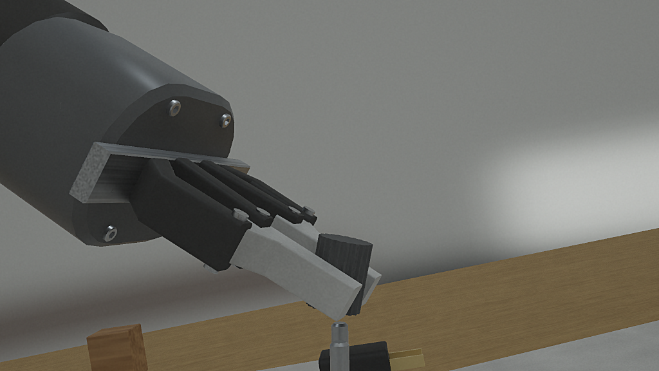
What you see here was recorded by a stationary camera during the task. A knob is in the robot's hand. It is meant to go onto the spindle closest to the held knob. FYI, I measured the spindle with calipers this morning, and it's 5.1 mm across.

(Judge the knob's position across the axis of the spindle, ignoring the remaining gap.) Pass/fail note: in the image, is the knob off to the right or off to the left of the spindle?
Off to the left
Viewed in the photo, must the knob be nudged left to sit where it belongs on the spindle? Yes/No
No
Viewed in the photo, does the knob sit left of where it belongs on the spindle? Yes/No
Yes
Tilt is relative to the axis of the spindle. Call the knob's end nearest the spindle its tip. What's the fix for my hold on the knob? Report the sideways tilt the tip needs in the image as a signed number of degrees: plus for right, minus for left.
12°
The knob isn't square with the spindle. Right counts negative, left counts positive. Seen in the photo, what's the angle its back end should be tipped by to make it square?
12°
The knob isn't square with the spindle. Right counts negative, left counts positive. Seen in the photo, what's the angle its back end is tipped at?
-12°
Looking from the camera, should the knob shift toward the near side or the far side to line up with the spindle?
Far side
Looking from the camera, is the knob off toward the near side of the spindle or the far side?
Near side
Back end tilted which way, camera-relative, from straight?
Toward the camera.
